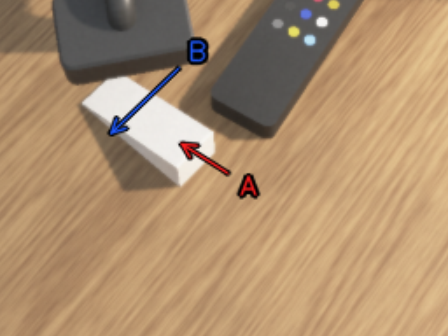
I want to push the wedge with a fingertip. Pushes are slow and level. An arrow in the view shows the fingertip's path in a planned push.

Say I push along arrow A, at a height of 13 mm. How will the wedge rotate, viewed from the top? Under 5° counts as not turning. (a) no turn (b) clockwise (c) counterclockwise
a
